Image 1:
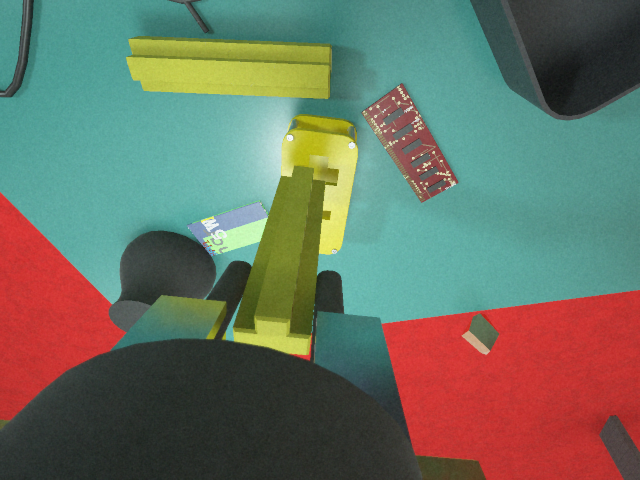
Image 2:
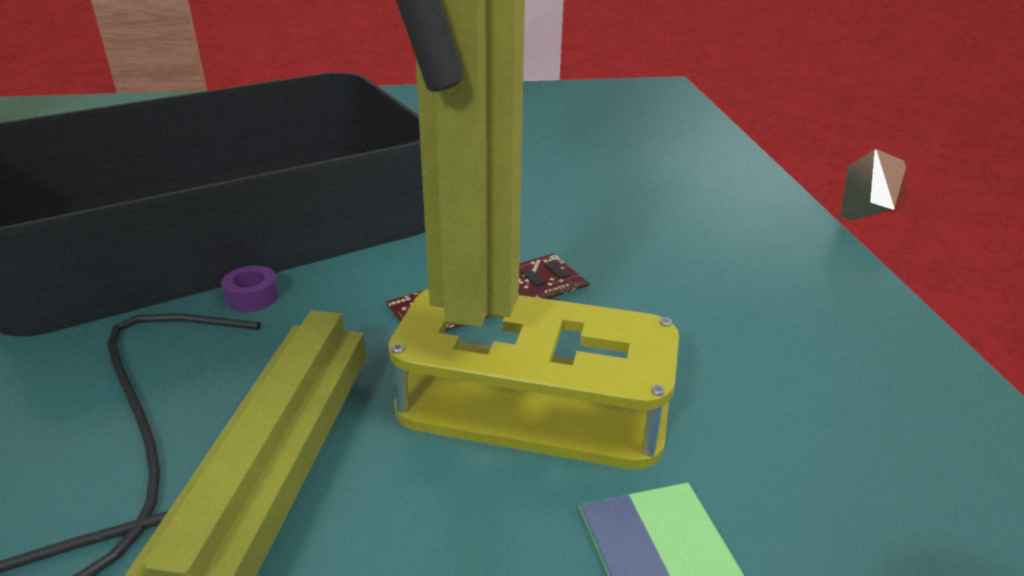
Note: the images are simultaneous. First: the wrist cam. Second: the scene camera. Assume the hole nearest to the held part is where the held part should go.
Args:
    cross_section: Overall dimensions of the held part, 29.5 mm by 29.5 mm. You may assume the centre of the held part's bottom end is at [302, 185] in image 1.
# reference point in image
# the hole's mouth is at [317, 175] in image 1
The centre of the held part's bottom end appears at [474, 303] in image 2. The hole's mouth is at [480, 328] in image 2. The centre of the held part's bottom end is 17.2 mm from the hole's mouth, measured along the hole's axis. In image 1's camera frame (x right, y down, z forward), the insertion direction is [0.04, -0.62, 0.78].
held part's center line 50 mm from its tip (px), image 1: [294, 230]
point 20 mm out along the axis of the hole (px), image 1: [315, 189]
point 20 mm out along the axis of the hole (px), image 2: [480, 284]
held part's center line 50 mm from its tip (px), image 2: [472, 175]
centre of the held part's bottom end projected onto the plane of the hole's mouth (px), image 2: [475, 341]
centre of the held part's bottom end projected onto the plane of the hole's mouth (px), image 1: [305, 174]

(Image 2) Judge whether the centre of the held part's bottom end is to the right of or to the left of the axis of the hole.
left

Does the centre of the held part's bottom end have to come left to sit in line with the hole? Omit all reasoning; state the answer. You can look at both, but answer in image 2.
no
